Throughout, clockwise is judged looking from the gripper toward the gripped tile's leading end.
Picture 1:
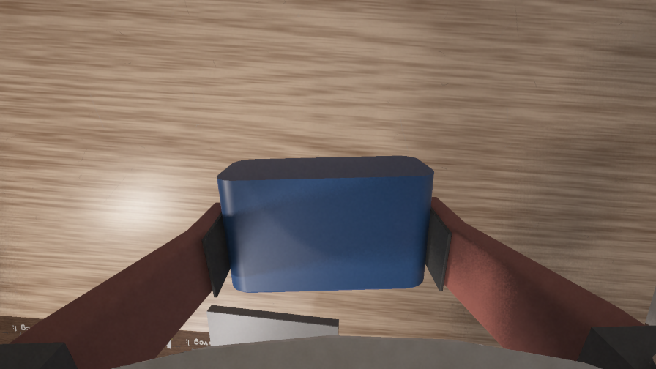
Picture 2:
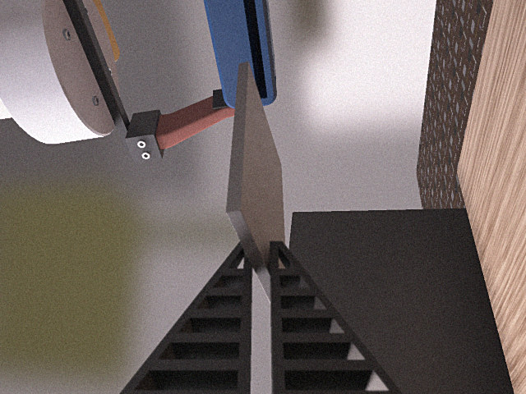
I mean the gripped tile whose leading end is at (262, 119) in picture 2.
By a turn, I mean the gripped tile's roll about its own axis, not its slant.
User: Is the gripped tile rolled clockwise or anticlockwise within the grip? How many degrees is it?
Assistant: 16° anticlockwise
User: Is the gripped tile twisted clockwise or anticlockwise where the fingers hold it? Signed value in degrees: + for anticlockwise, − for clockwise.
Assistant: 16
